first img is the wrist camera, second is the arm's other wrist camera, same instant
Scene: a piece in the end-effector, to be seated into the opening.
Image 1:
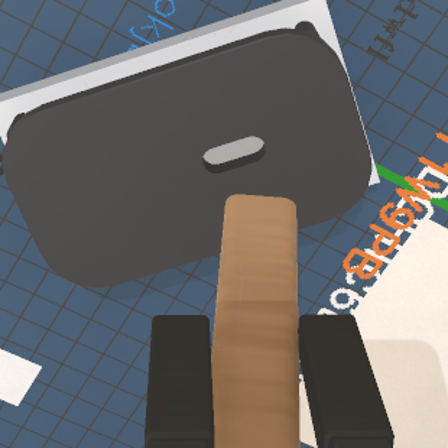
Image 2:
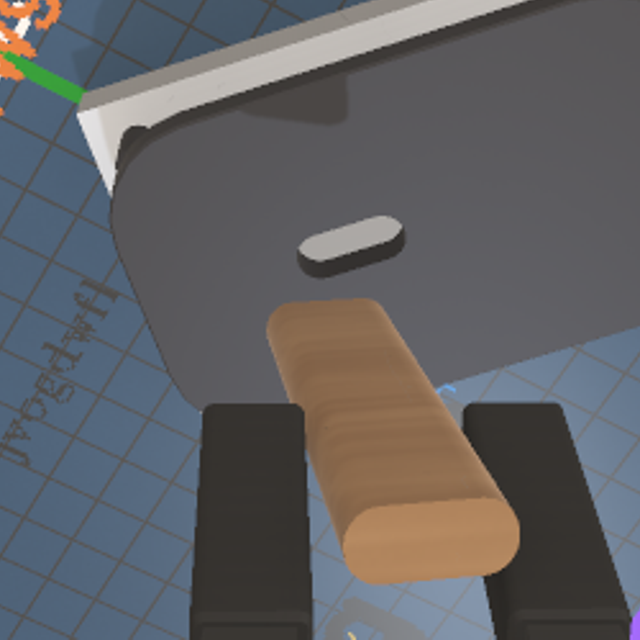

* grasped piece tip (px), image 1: (260, 206)
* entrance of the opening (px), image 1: (234, 155)
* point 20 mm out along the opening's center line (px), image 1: (241, 202)
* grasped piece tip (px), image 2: (327, 326)
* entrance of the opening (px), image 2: (351, 247)
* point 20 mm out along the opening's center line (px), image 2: (362, 341)
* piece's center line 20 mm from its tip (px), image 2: (359, 392)
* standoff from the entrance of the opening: 19 mm
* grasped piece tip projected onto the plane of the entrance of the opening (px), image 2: (320, 238)
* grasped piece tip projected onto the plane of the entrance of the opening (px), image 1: (251, 160)
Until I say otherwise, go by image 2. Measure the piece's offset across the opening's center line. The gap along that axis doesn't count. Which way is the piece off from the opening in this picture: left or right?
left
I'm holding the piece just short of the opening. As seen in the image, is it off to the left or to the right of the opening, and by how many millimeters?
To the left, 4 mm
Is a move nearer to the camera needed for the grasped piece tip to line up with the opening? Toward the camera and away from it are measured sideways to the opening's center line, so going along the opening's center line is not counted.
no
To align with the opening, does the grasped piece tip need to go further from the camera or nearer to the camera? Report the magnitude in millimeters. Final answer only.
further, 2 mm
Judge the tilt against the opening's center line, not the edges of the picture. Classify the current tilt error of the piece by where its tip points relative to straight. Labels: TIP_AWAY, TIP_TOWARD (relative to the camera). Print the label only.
TIP_AWAY
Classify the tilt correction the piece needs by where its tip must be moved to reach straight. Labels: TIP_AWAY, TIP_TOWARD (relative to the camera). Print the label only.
TIP_TOWARD
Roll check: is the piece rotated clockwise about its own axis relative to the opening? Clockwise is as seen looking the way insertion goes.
yes
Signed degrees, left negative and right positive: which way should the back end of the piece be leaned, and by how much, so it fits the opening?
-9°
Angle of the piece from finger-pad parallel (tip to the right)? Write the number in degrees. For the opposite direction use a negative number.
-7
